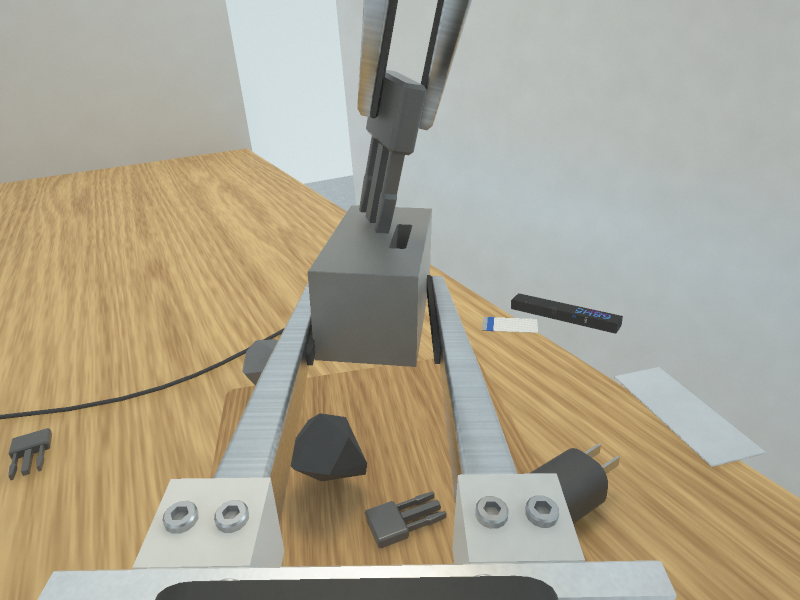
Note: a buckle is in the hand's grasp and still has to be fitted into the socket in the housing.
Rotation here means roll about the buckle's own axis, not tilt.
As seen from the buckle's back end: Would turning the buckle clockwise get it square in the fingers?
yes
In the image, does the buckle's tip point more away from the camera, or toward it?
away
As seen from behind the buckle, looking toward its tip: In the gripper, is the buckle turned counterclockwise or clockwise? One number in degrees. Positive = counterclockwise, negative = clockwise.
27
